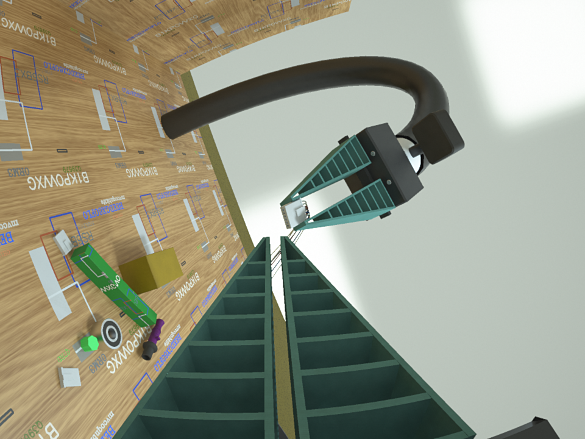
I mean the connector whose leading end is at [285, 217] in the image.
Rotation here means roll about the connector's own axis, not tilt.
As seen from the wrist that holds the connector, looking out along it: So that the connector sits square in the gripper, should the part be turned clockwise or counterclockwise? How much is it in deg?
16° clockwise
